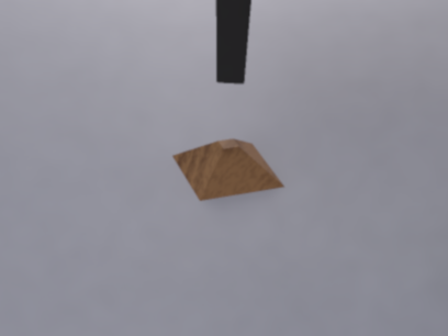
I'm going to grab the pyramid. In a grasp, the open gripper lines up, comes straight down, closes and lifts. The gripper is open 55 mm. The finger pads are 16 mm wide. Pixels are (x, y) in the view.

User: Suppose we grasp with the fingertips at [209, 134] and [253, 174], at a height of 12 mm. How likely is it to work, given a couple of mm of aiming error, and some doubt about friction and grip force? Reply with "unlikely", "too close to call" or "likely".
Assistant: unlikely
